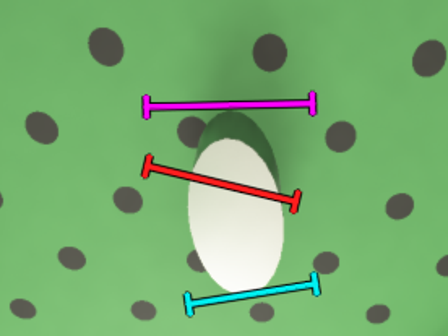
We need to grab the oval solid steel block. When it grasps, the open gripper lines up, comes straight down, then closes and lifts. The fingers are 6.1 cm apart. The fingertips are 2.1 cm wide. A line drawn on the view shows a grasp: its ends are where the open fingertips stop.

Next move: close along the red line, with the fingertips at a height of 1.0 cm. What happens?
It's held firmly, and lifts cleanly.
